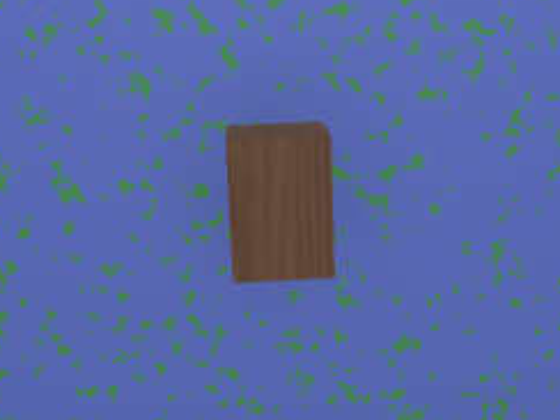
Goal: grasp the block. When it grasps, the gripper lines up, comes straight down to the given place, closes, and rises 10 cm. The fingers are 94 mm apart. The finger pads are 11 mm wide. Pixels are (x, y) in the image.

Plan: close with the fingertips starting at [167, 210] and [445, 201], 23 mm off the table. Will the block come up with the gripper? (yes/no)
yes
